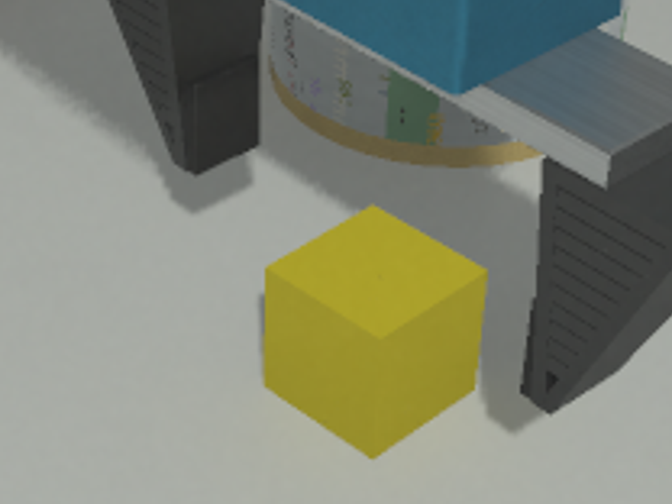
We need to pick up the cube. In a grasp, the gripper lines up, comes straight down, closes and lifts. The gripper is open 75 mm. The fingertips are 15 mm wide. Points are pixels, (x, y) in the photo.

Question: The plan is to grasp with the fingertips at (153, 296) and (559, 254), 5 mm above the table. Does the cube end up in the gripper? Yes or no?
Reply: No
